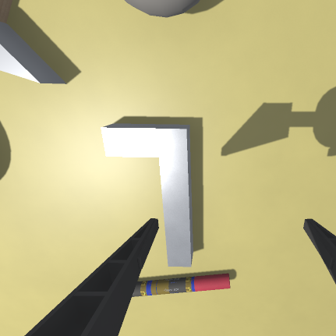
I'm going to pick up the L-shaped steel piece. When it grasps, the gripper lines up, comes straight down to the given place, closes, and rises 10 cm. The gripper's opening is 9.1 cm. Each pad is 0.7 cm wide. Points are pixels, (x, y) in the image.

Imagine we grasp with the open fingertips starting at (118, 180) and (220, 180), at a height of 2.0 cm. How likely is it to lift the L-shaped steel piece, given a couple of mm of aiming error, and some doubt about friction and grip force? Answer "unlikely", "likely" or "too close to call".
too close to call
